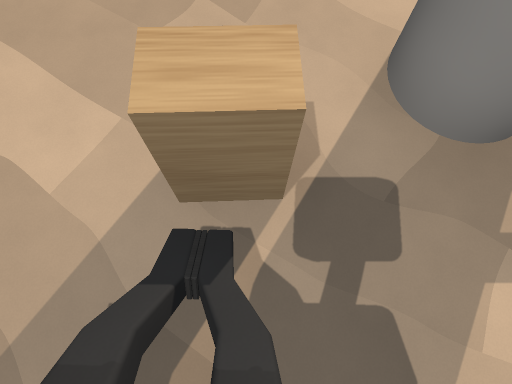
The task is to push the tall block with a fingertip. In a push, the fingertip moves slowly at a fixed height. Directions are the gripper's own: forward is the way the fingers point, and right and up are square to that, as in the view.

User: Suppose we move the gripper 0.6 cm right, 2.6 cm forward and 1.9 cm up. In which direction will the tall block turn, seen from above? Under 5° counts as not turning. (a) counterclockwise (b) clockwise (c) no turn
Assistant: c
